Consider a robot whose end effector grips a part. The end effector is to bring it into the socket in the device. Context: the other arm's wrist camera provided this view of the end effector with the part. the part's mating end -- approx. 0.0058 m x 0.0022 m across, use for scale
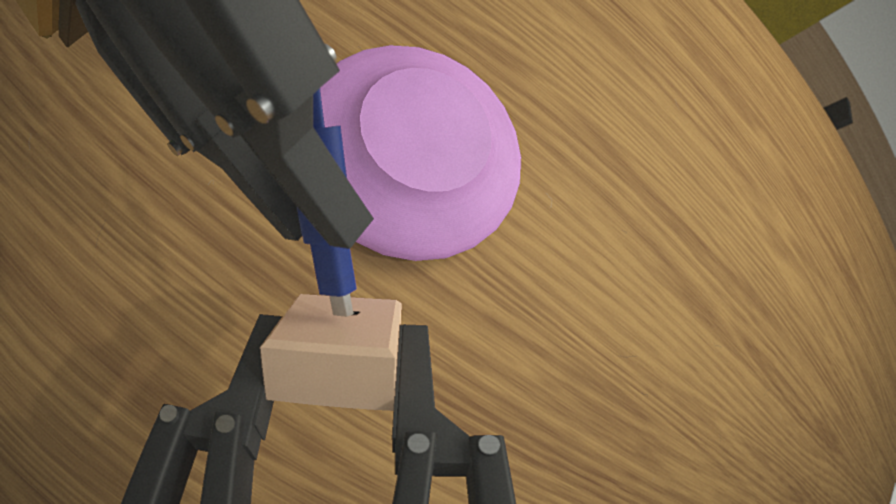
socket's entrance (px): (347, 312)
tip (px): (342, 314)
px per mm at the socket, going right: 3.8
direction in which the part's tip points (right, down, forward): [0.12, 0.97, 0.23]
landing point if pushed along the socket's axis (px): (342, 322)
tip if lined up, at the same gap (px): (347, 305)
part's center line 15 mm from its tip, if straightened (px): (342, 256)
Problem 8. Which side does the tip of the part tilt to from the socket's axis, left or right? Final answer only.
right
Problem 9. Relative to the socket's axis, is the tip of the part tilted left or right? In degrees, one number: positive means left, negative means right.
-10
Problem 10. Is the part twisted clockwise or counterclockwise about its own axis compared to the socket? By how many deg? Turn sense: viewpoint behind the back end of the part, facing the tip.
clockwise, 28°
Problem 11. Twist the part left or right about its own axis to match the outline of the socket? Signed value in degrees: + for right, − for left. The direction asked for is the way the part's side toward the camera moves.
28
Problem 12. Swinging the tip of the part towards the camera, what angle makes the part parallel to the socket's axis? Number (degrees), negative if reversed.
-2
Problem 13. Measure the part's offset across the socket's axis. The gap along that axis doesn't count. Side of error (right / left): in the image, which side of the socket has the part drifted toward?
Left
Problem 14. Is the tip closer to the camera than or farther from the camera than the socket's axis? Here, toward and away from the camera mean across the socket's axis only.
closer
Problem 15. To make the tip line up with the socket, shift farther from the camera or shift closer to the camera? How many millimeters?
farther, 6.1 mm
